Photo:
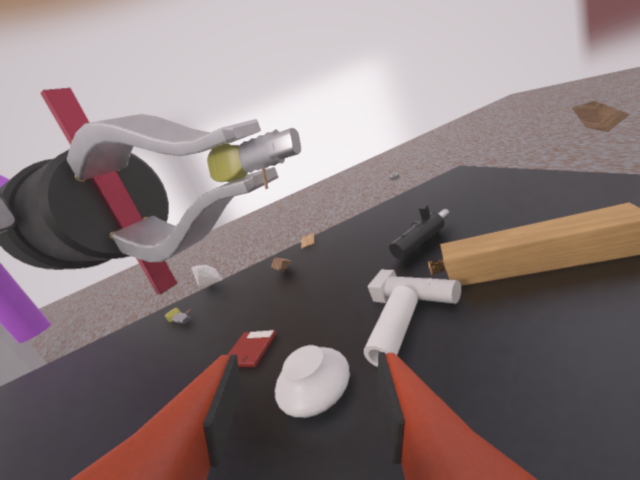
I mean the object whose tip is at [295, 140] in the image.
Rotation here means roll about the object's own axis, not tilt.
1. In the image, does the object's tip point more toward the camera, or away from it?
toward
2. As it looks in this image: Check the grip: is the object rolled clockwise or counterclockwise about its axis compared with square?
clockwise
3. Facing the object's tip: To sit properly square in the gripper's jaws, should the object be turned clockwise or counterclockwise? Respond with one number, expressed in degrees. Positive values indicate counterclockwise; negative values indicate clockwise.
16
